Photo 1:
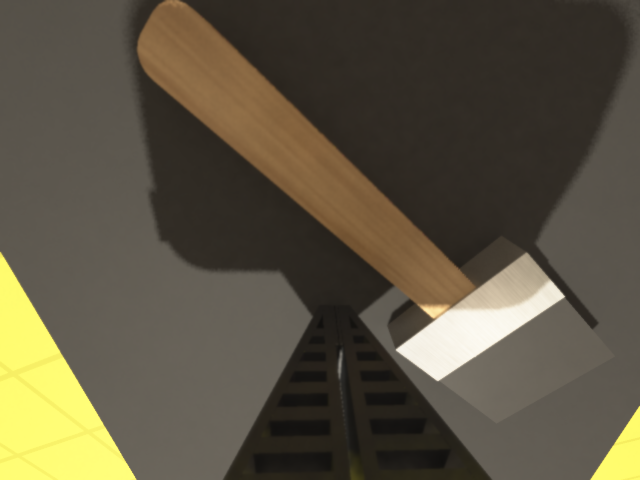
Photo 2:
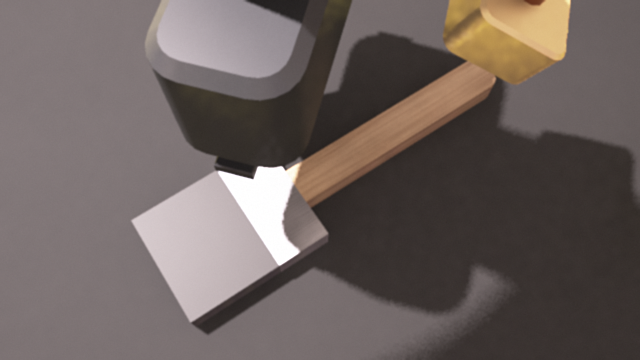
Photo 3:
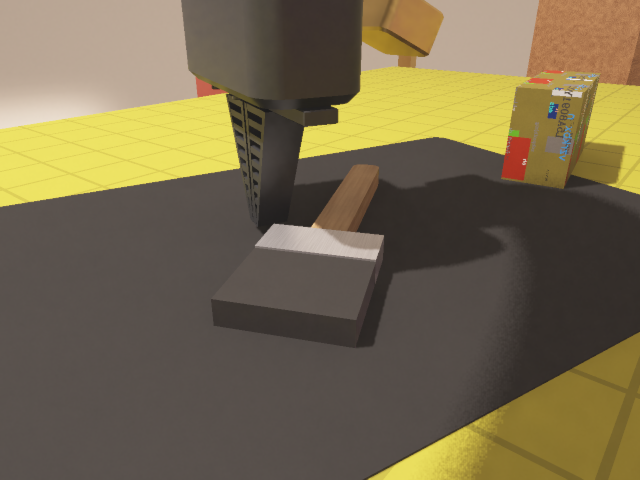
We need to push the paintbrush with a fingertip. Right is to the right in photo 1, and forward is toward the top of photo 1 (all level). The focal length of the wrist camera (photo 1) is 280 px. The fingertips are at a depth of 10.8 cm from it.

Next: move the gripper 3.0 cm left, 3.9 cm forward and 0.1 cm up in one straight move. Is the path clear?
Yes

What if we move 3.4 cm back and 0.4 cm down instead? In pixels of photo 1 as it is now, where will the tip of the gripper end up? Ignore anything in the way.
[331, 375]

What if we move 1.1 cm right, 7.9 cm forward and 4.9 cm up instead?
[474, 73]
